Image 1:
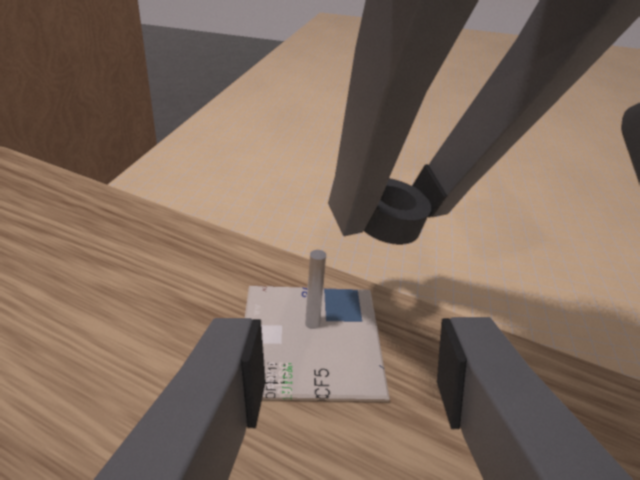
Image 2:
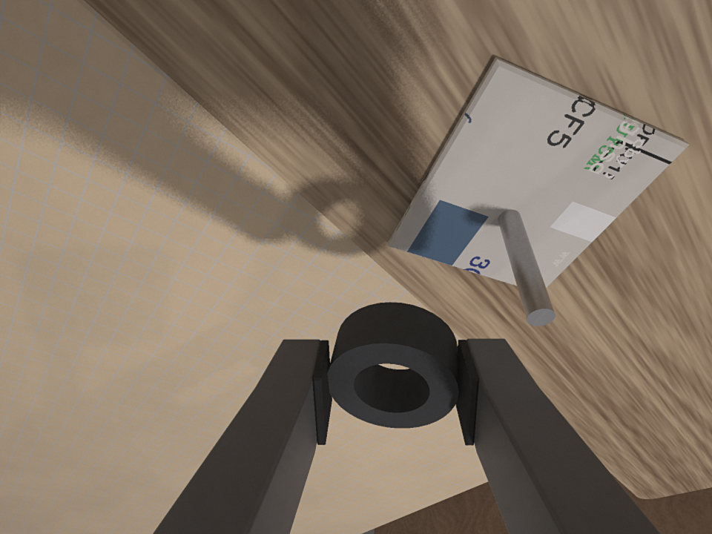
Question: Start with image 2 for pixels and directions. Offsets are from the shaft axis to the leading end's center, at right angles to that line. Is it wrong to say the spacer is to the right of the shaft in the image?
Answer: Yes
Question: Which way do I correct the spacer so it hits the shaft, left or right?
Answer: right
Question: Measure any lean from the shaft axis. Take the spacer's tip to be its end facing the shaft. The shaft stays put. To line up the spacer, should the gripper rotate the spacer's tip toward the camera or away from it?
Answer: Rotate the tip 9° toward the camera.
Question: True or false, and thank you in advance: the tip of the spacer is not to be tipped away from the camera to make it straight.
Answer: True
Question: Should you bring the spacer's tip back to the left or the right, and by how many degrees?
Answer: The left, 5°
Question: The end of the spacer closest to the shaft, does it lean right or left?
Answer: It leans right.
